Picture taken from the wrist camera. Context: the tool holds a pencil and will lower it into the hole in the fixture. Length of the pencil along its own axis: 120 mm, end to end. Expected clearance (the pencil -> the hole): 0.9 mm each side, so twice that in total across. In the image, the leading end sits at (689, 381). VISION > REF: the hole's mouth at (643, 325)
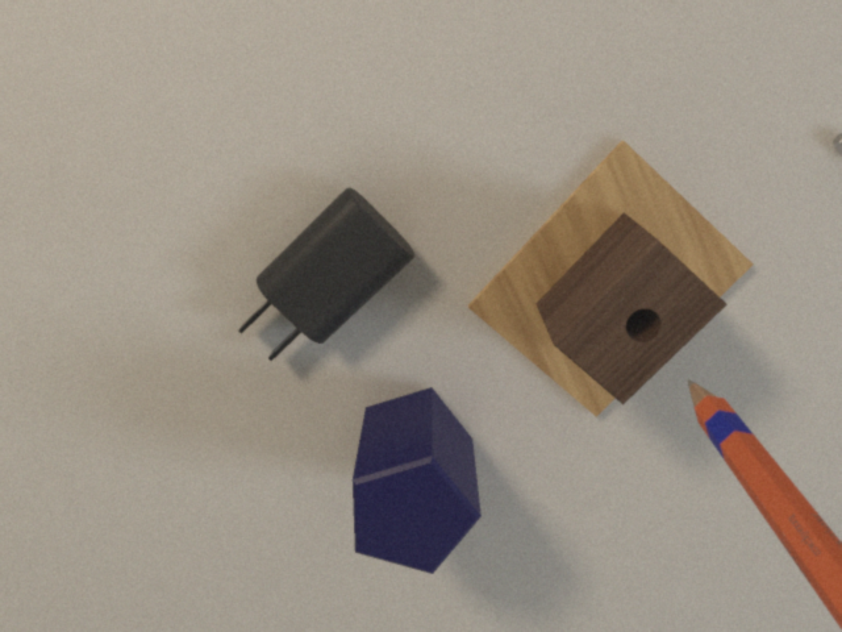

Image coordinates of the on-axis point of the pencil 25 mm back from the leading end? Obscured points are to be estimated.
(724, 428)
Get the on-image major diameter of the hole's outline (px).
36 px
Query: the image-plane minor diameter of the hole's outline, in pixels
33 px
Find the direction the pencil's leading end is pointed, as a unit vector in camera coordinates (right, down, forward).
[0.02, -0.32, 0.95]
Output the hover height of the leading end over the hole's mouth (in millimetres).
31 mm
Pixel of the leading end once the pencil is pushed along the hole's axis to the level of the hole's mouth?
(654, 337)
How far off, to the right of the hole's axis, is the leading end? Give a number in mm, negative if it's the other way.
+3
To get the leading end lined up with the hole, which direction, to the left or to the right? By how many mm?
Left, 3 mm
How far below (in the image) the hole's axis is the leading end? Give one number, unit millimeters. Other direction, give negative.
+3
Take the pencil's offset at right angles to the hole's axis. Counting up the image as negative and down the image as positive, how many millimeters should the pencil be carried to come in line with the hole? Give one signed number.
-3 mm
